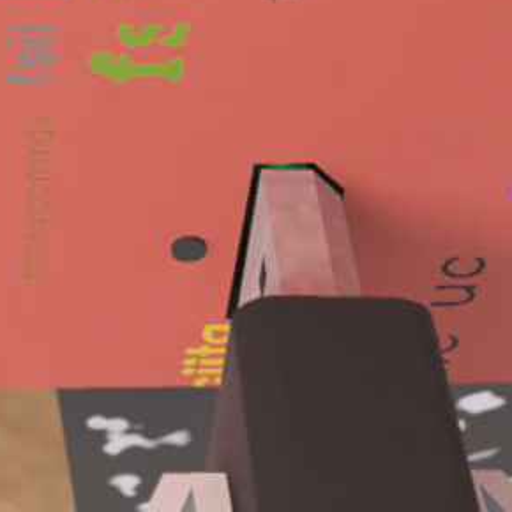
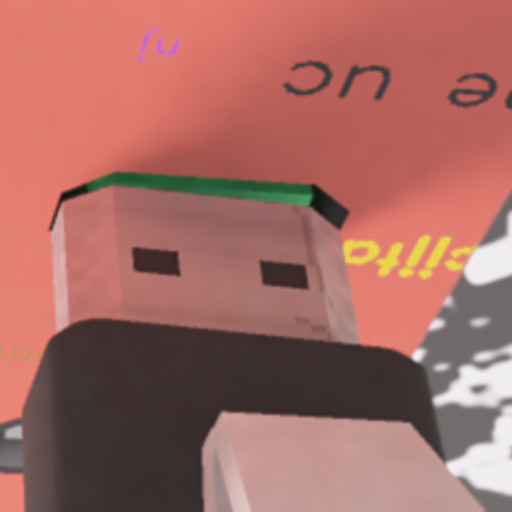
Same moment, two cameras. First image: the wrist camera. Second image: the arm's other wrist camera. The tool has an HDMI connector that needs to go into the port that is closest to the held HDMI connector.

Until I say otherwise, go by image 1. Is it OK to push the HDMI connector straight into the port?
Not yet. Swing the HDMI connector's tail end 3 degrees to the far side, pivoting on its tip. Then push it straight in.
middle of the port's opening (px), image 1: (284, 245)
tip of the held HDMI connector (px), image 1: (287, 249)
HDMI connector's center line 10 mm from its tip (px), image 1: (314, 409)
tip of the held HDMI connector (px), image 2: (199, 218)
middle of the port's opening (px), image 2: (203, 209)
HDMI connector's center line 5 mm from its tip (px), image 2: (209, 307)
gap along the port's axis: 1 mm
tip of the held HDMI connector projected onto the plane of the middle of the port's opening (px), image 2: (197, 209)
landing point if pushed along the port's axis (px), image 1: (285, 241)
